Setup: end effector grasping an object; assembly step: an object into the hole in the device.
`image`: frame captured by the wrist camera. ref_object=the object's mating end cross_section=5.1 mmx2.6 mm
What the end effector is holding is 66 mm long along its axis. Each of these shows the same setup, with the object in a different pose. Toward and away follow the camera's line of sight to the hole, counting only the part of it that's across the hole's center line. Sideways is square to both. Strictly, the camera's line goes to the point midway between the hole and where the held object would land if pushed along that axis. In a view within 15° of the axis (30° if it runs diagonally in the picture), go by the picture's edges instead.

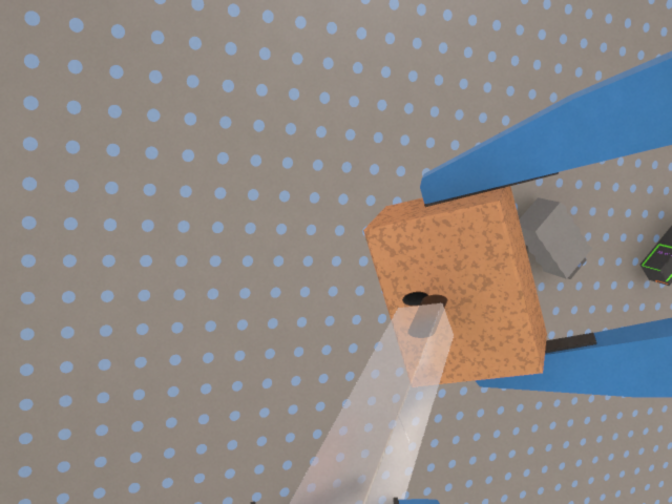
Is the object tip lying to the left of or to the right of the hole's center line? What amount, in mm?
right, 3.3 mm
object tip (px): (434, 300)
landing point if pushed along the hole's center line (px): (437, 295)
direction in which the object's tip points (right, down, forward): [0.36, -0.51, 0.78]

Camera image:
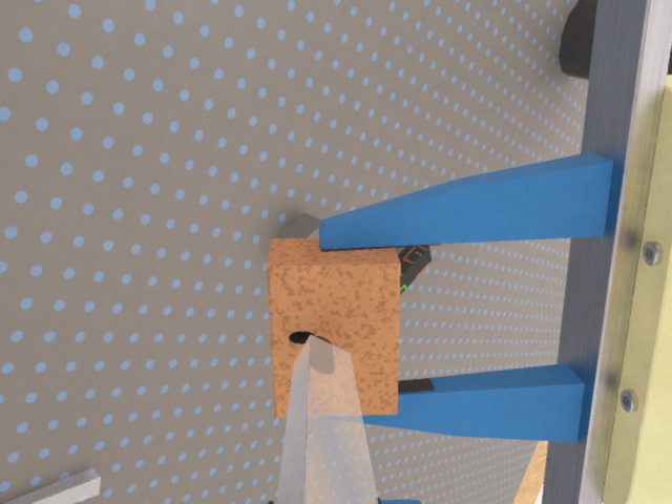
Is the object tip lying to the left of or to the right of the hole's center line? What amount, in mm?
right, 3.9 mm
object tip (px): (321, 342)
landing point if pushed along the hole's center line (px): (321, 337)
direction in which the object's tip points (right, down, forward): [-0.02, -0.32, 0.95]
